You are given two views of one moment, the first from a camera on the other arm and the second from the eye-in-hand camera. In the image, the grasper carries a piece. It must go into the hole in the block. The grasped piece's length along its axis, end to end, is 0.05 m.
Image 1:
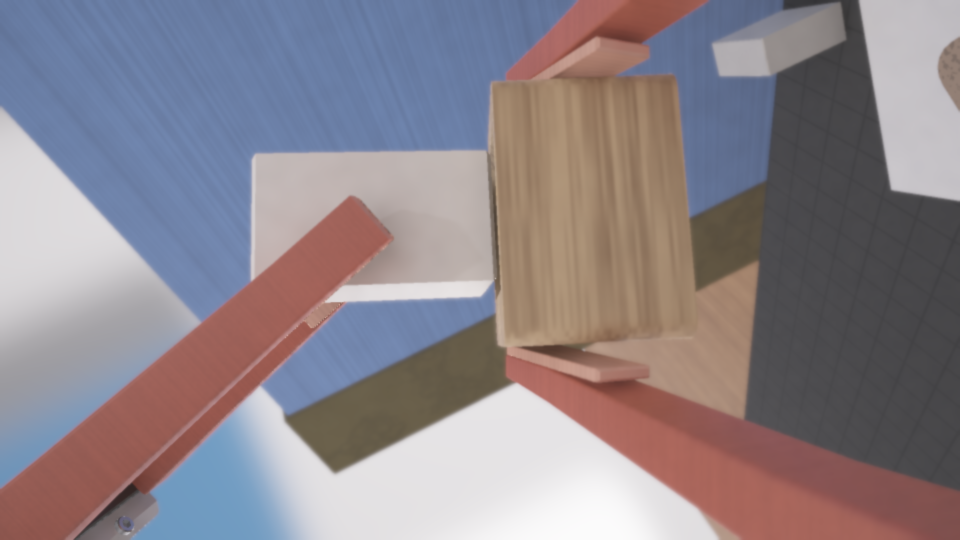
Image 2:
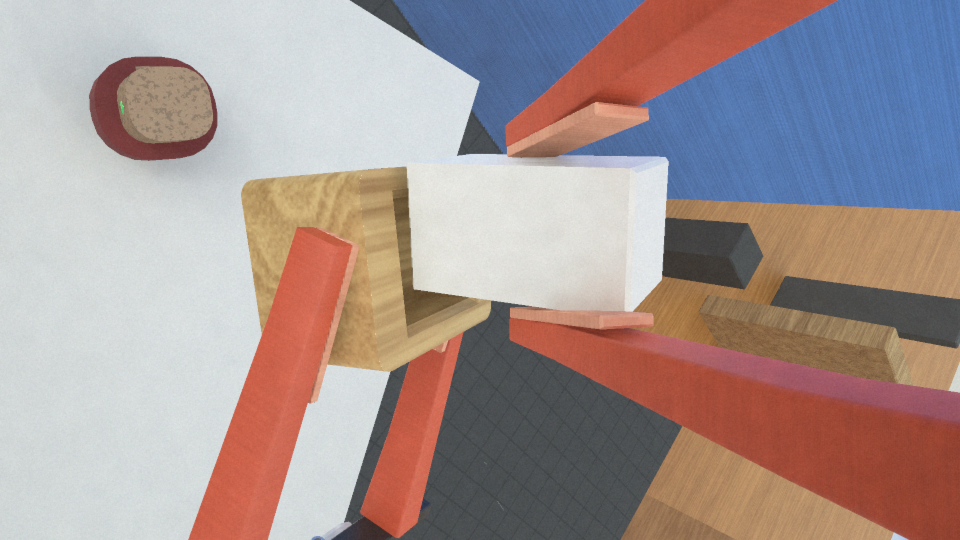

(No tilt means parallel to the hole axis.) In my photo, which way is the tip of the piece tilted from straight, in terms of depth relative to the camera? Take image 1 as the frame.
Away from the camera

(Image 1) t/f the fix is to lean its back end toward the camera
false

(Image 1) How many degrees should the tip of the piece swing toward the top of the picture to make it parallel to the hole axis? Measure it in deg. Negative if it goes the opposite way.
1

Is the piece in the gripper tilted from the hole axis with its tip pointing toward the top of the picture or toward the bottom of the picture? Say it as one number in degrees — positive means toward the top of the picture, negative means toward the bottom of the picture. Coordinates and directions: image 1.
-1

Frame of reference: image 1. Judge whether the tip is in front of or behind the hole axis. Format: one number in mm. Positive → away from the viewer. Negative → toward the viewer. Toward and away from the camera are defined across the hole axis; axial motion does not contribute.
8.7

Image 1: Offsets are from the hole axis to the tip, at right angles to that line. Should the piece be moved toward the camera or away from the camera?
toward the camera

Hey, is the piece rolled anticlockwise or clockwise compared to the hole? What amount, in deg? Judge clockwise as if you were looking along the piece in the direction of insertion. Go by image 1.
anticlockwise, 2°

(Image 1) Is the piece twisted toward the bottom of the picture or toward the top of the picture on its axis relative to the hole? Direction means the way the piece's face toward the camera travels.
up

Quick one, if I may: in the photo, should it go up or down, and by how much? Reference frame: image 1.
Up, 2.0 mm

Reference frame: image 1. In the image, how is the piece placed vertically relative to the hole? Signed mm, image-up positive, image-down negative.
-2.0 mm

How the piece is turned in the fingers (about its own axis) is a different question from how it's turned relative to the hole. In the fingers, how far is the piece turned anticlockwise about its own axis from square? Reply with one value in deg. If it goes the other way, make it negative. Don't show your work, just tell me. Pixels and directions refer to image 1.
14

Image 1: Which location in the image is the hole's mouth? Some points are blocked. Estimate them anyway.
(494, 220)

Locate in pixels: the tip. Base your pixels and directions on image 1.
(487, 229)

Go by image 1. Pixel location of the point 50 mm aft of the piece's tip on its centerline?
(268, 235)

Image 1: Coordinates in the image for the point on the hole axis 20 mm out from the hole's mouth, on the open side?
(403, 224)

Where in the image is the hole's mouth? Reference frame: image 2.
(440, 253)

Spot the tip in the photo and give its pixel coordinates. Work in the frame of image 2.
(441, 217)

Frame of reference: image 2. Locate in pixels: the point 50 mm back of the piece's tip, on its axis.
(649, 232)

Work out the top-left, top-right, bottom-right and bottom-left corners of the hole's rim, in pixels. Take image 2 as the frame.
(398, 198), (465, 188), (474, 298), (411, 327)

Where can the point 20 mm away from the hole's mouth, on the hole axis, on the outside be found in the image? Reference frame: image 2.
(513, 253)

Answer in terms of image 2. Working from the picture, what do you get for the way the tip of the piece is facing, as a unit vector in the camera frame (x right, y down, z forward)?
[-0.88, -0.10, 0.47]

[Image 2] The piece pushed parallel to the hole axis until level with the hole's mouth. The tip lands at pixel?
(436, 217)

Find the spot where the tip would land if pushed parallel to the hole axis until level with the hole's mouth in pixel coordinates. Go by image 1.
(493, 228)
